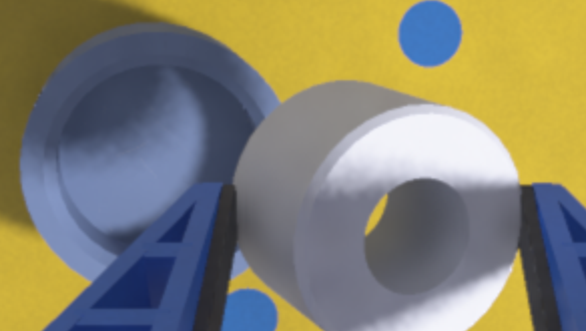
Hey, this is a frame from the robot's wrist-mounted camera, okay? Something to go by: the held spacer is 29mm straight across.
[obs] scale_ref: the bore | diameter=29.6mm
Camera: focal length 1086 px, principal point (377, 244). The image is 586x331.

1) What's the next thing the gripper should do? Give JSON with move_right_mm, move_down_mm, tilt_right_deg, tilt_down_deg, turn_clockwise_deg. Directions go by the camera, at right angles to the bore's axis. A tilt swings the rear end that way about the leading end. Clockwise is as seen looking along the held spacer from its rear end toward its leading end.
{"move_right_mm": -20.7, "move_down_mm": 0.9, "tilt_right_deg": -14, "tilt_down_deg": -2, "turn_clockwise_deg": 0}
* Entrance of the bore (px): (162, 169)
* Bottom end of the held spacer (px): (340, 196)
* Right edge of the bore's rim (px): (265, 165)
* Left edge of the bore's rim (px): (56, 174)
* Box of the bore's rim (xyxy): [56, 66, 265, 267]
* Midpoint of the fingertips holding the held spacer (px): (377, 205)
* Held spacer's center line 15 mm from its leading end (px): (398, 226)
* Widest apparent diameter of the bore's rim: 210 px
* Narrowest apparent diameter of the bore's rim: 201 px
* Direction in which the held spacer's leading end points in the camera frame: [-0.46, -0.27, 0.84]
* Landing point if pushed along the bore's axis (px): (305, 157)
